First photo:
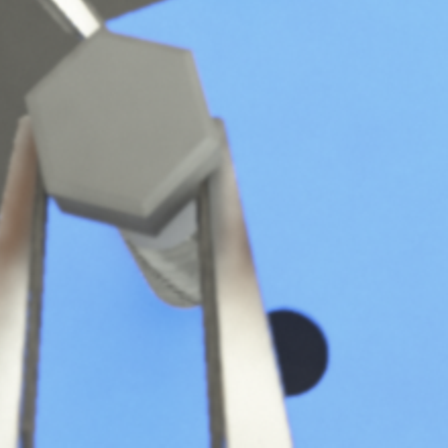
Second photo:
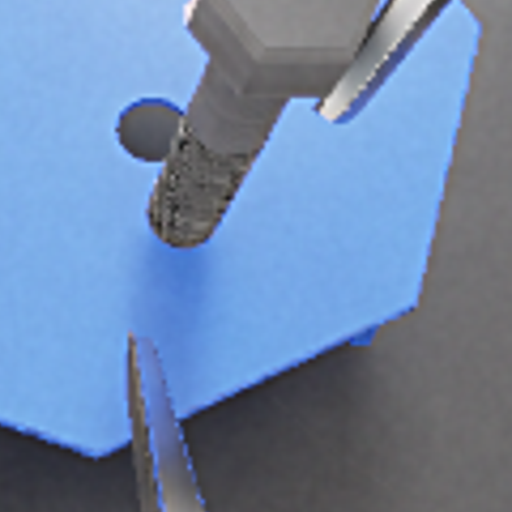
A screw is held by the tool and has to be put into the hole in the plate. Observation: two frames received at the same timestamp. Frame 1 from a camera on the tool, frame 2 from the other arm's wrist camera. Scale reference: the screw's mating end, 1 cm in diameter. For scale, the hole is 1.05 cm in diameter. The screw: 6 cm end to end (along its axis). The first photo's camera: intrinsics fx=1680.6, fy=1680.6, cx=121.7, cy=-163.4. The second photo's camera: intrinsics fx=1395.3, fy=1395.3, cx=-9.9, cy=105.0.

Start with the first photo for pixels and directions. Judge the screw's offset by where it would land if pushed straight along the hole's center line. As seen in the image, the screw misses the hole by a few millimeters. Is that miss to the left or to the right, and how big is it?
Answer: To the left, 11.7 mm

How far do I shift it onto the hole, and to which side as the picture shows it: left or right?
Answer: 11.7 mm to the right

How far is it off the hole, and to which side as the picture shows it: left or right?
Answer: 11.7 mm to the left

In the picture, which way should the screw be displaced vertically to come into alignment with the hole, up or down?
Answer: Down

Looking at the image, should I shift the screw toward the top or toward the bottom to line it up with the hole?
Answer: Shift it toward the bottom of the image.

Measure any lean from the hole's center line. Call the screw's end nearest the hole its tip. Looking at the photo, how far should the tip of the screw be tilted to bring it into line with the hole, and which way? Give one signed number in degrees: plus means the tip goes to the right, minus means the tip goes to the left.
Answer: -7°
